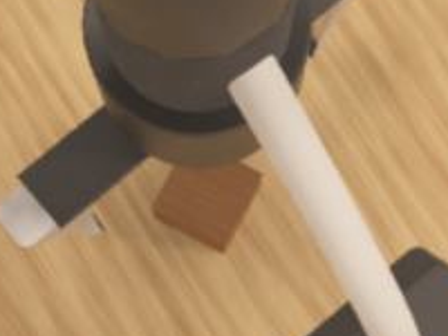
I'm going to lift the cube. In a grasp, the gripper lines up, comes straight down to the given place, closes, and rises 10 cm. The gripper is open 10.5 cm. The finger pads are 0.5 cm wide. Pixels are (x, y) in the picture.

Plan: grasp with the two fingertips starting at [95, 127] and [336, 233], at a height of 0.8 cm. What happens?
It's held firmly, and lifts cleanly.
